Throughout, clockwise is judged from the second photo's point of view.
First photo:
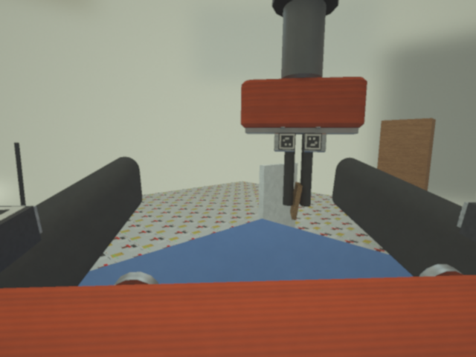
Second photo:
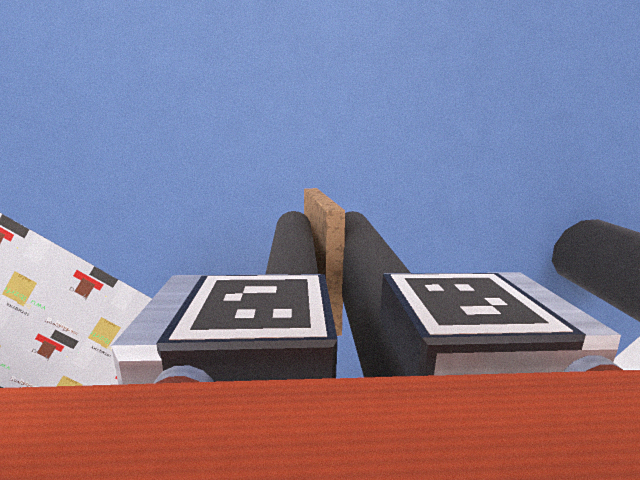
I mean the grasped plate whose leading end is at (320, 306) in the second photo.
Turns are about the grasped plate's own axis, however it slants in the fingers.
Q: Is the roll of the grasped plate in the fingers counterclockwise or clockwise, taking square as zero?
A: counterclockwise
